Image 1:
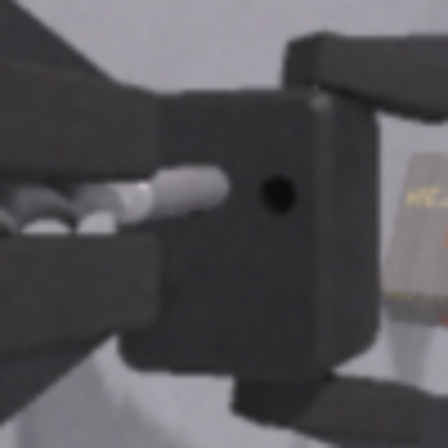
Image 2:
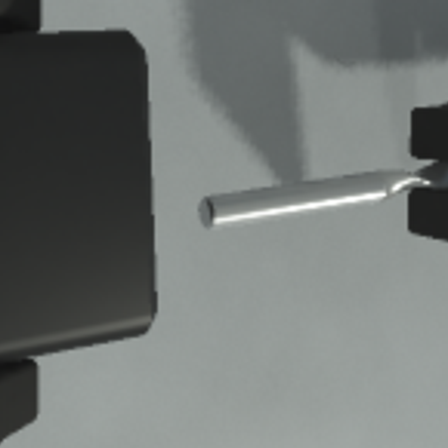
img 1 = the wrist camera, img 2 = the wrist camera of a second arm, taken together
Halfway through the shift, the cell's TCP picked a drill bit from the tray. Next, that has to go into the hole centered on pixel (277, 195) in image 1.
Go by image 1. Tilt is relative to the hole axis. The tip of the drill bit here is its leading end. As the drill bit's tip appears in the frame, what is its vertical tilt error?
Tip tilted up
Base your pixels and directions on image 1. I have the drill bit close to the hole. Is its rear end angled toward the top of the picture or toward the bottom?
Bottom
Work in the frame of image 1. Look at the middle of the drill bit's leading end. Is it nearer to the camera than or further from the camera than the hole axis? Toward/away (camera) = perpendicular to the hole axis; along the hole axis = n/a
Further
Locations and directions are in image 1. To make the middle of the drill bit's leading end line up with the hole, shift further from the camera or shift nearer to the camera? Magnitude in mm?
3.9 mm nearer
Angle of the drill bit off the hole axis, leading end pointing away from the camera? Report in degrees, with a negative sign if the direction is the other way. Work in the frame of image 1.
5
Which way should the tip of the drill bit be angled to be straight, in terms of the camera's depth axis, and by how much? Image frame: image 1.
Toward the camera, 5°
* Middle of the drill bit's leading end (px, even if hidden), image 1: (209, 187)
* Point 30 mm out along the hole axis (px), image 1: (172, 196)
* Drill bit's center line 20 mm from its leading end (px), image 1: (146, 195)
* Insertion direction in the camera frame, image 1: [0.34, -0.05, 0.94]
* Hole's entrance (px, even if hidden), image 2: (135, 222)
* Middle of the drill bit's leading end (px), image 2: (204, 213)
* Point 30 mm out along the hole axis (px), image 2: (350, 193)
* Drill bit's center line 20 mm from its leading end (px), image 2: (345, 191)
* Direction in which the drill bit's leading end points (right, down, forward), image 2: [-0.95, 0.14, -0.29]
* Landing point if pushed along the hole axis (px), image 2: (121, 224)
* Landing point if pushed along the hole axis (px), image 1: (245, 187)
